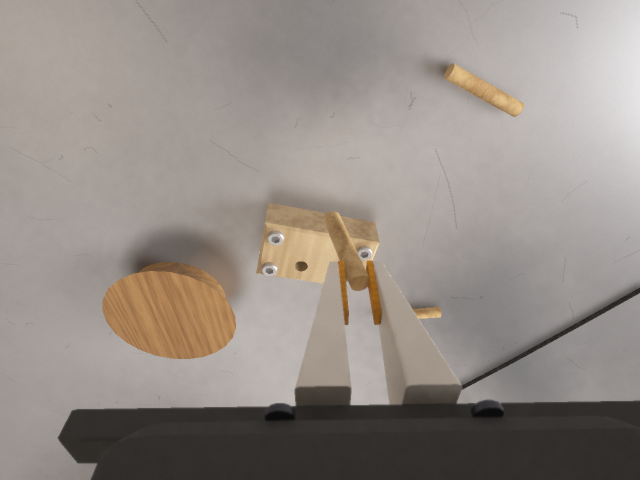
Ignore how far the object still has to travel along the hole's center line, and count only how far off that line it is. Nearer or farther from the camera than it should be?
nearer
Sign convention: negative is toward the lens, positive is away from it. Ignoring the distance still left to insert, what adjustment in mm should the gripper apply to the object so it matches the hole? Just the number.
41.7
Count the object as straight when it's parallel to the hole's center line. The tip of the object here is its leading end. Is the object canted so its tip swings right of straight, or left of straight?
Left
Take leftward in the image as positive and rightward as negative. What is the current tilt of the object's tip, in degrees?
12°
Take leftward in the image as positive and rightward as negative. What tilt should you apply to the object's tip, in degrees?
-12°
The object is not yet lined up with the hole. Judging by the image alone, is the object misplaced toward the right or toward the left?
Toward the right
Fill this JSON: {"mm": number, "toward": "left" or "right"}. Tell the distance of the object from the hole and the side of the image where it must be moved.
{"mm": 11.7, "toward": "left"}
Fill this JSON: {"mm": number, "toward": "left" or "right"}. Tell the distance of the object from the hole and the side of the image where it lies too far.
{"mm": 11.7, "toward": "right"}
